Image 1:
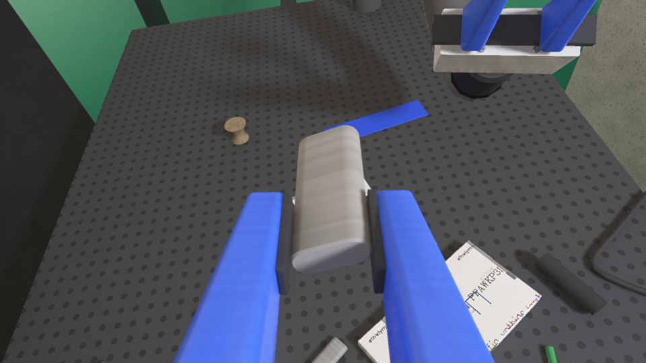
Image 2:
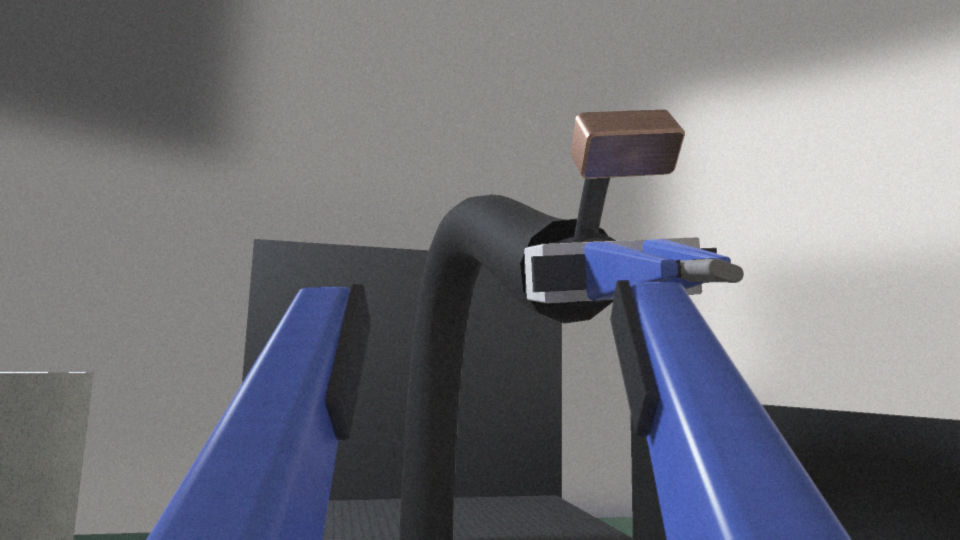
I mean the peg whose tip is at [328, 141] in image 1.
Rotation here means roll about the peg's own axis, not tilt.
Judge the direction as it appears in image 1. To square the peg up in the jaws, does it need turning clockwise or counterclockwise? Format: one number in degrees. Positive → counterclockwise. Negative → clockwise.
-20

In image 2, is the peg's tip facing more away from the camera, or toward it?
Toward

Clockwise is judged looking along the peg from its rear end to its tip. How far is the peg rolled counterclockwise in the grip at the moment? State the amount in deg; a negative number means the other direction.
20
